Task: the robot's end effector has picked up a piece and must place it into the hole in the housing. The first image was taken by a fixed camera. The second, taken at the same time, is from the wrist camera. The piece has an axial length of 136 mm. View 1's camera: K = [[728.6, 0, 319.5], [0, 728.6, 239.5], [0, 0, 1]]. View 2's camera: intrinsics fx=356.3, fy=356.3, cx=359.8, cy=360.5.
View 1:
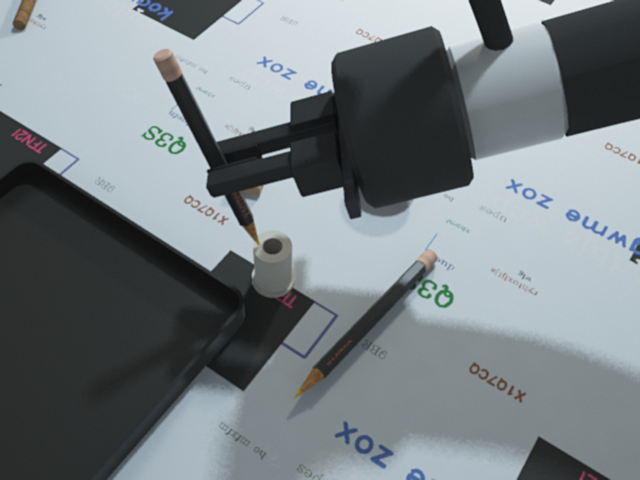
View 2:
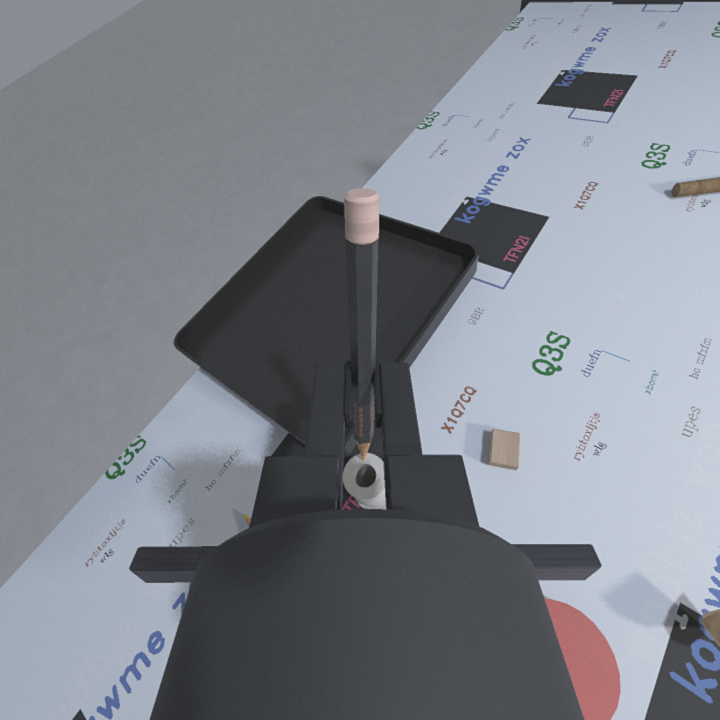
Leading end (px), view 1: (259, 245)
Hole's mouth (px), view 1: (272, 246)
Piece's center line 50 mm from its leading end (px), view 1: (228, 184)
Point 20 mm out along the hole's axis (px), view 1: (271, 226)
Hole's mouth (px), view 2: (364, 475)
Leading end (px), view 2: (363, 459)
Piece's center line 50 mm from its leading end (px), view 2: (363, 397)
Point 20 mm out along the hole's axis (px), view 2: (357, 467)
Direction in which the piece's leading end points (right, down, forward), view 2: [0.01, 0.74, 0.67]
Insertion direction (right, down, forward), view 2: [0.20, 0.48, 0.86]
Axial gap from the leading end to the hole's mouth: 1.5 mm
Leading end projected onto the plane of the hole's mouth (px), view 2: (364, 460)
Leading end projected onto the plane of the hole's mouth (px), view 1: (259, 246)
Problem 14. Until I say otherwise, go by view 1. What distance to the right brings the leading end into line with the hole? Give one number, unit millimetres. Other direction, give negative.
+8.2
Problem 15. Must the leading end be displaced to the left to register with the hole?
No
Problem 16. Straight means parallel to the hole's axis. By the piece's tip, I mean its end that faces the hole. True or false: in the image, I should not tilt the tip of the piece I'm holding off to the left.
False
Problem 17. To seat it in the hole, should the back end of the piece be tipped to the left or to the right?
right
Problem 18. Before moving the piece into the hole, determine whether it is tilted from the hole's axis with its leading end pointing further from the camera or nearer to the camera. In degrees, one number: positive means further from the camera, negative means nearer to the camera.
-12
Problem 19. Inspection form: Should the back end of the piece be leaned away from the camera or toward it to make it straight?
The back end should be leaned 12° toward the camera.
